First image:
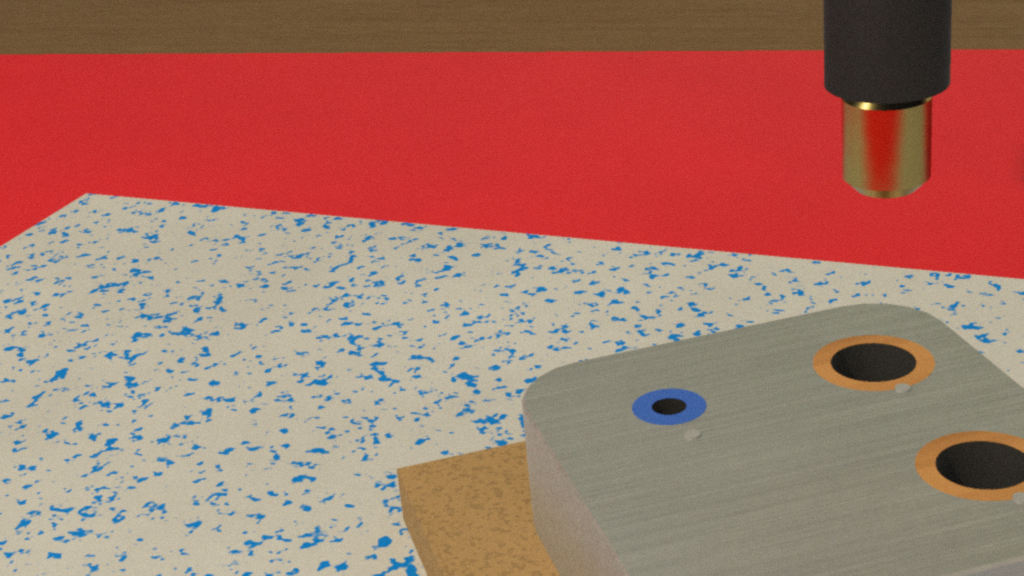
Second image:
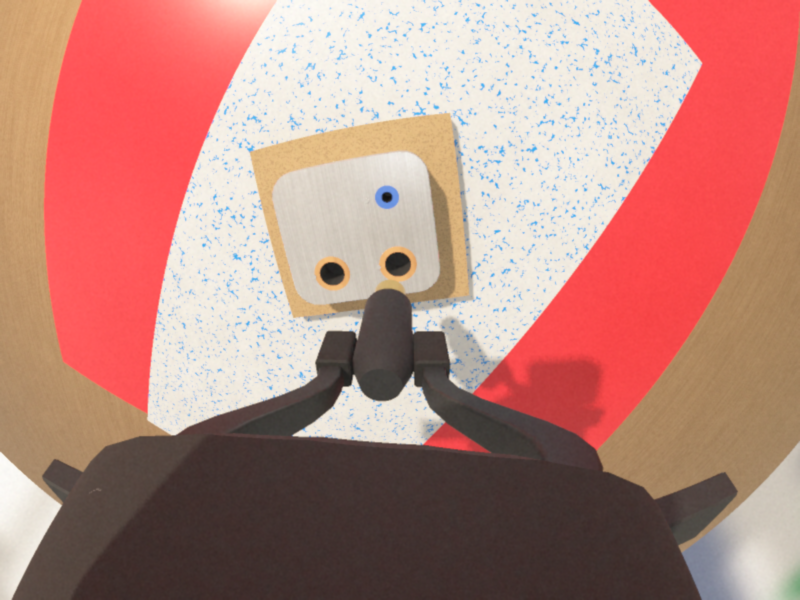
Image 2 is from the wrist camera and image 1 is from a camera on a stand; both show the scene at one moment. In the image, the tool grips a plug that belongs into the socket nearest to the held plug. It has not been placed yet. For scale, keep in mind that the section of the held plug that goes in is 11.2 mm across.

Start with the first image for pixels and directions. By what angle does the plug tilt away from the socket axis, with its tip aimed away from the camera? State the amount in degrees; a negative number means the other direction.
0
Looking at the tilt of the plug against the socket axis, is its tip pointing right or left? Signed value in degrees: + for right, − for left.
0
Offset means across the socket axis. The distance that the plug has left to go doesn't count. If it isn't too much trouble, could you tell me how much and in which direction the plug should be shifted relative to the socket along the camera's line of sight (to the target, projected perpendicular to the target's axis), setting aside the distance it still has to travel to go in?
1.9 mm away from the camera
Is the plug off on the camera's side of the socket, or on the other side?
the camera's side
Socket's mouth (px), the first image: (873, 362)
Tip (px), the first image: (886, 186)
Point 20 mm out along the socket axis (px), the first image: (873, 227)
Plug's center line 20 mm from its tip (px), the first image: (886, 36)
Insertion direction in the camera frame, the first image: [0.09, 0.90, 0.42]
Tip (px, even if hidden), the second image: (390, 292)
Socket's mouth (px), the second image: (398, 264)
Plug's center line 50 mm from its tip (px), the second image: (381, 380)
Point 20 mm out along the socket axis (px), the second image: (396, 282)
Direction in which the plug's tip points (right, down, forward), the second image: [0.01, -0.43, 0.90]
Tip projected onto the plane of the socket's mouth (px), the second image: (392, 266)
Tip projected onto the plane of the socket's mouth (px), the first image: (885, 368)
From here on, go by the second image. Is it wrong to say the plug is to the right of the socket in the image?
Yes
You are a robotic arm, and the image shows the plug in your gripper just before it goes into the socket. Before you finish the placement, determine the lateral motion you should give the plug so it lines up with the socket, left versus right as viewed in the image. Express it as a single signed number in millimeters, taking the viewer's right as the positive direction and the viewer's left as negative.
+2.2 mm
